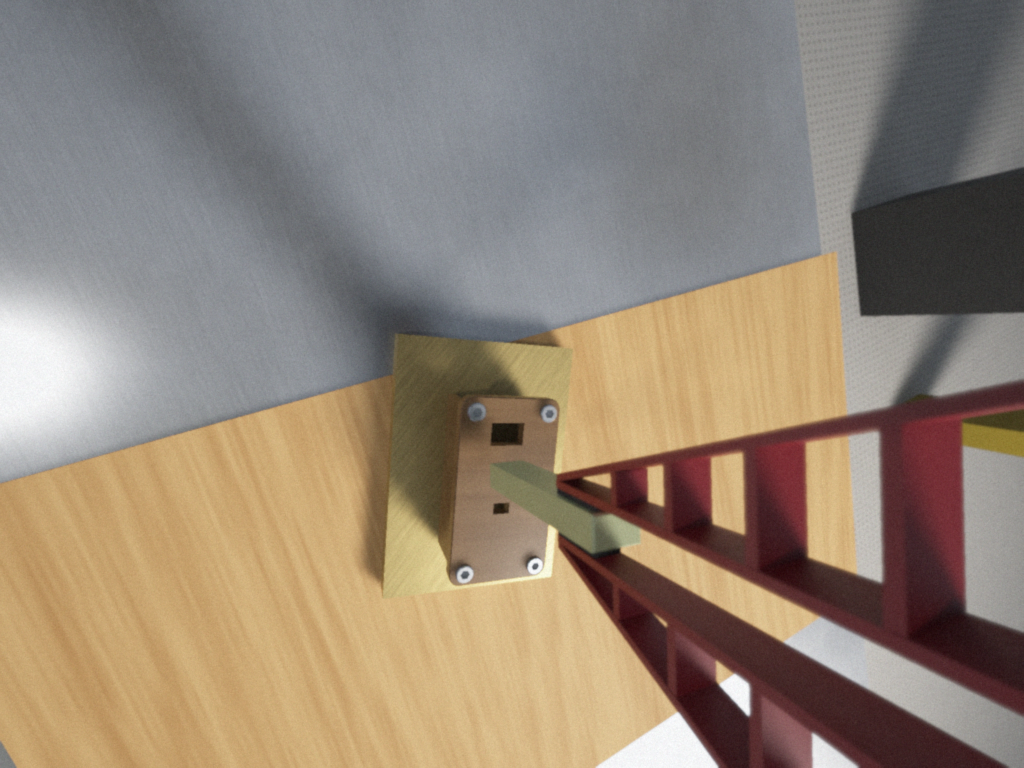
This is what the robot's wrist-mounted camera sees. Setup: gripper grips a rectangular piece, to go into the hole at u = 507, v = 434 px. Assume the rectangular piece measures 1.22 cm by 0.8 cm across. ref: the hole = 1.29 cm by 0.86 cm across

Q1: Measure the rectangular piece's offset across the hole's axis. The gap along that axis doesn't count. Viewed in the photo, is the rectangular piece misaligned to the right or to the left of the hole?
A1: Left
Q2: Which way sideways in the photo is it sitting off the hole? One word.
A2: left
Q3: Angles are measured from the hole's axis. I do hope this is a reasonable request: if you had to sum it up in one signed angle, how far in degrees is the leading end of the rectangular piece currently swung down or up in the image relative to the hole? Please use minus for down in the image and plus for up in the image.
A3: -7.2°
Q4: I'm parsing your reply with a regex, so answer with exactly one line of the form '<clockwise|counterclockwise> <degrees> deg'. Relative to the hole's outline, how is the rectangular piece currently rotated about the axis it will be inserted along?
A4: counterclockwise 3.9 deg
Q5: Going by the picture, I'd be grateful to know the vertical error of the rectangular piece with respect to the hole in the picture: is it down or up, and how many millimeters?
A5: Down, 11 mm
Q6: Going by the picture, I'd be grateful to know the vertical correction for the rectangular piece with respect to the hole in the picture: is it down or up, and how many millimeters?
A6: Up, 11 mm
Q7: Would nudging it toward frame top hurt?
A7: No
